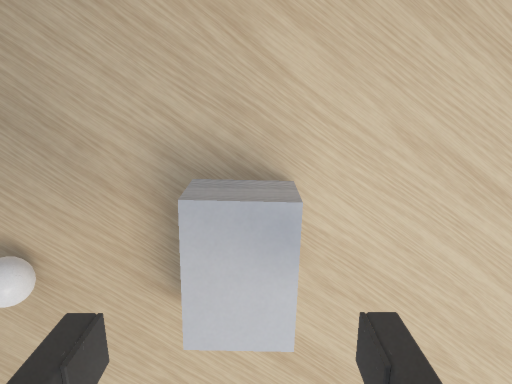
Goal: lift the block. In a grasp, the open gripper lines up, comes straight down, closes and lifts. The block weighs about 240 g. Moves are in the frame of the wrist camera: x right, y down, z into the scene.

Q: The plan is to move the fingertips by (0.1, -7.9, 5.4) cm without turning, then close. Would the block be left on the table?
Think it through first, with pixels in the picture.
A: Open fingertips: (147, 159) and (331, 159)
Their height above the table: 2.0 cm
Way in: clear.
Between the pads: nothing. They close 0.4 cm to the side of it.
Answer: Yes.

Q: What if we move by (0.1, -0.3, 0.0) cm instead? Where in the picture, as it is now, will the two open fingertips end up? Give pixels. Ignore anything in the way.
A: (108, 330) and (358, 329)
